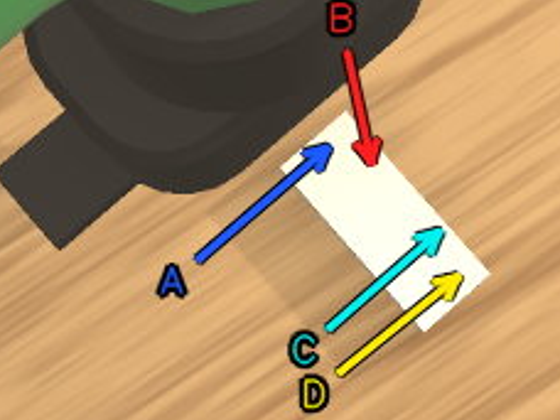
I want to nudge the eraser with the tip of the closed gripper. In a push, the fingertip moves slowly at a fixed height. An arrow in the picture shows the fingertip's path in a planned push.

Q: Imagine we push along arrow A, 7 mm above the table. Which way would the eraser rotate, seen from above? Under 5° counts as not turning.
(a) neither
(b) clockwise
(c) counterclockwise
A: b
